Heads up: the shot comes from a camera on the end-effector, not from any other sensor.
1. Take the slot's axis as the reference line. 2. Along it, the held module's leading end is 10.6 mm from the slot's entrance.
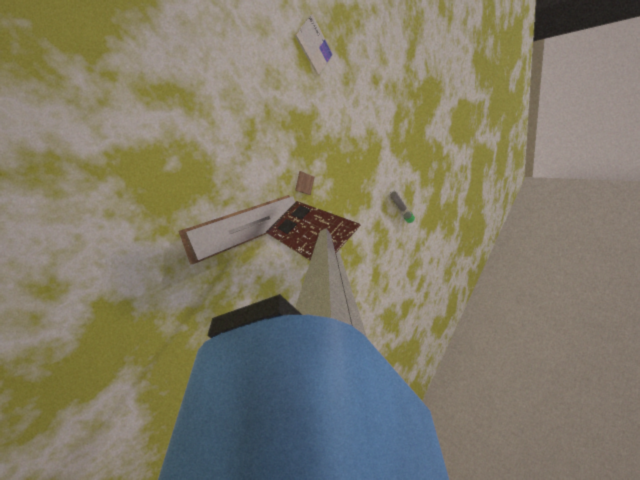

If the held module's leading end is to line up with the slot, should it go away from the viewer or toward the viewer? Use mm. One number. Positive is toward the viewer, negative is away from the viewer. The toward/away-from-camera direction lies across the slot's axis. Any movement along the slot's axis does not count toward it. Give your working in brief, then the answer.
Tip at (281, 216), slot at (250, 224)
Gap along the axis ≈ 10.6 mm
Pushed straight in, it lands at (274, 218)
Its miss has a component of 24.6 px away from the viewer
Scale that way ≈ 1.18 px/mm
Offset = 24.6 / 1.18 = 20.8 mm
Answer: 20.8
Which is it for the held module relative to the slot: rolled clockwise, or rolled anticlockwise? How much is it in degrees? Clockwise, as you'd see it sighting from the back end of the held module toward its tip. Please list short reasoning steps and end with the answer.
Across its tip, its midline runs from (265, 232) to (297, 201)
Matched to the slot, that would run from (261, 223) to (300, 210)
So it's rolled about 28° anticlockwise
Answer: anticlockwise, 28°
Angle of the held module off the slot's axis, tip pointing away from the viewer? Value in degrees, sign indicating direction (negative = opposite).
8
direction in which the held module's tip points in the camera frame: [-0.58, -0.31, 0.76]
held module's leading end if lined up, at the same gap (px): (257, 223)
